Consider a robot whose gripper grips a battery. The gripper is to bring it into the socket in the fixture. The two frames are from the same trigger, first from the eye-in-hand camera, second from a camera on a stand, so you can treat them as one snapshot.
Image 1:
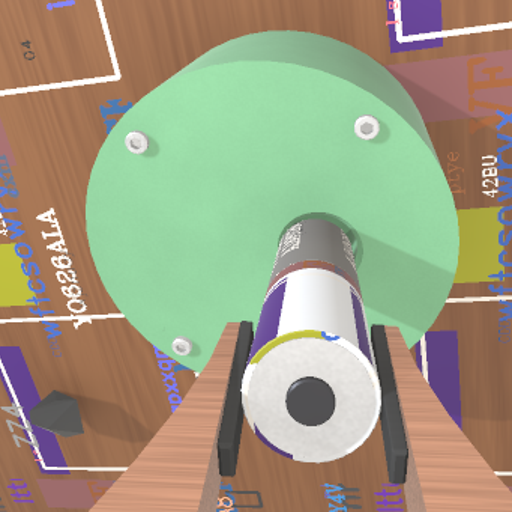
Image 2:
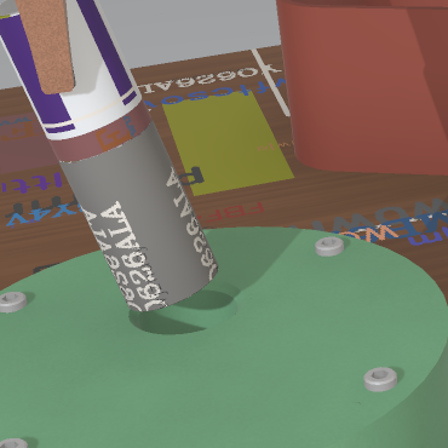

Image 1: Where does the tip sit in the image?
x=315, y=255

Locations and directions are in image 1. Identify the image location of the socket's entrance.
x=319, y=250

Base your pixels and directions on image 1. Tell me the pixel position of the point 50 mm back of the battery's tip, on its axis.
x=312, y=336

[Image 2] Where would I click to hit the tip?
x=173, y=286

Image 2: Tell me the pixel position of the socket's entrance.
x=186, y=306

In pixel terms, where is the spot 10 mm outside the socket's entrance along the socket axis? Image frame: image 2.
x=180, y=265

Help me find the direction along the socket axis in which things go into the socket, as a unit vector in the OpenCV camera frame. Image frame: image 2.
[0.05, 0.92, 0.38]

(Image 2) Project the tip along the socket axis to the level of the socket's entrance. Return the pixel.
x=177, y=309

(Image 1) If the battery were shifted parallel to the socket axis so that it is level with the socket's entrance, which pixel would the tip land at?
x=316, y=244

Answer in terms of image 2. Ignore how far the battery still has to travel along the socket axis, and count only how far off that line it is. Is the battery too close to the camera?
Yes.

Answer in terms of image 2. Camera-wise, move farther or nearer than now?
Farther

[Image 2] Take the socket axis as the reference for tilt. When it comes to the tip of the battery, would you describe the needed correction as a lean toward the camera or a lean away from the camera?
Away

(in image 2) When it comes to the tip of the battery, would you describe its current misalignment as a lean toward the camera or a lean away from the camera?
Toward

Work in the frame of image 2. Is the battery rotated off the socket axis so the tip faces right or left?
right

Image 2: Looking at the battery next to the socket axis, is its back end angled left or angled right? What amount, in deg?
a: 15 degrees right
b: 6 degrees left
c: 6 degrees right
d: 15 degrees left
d
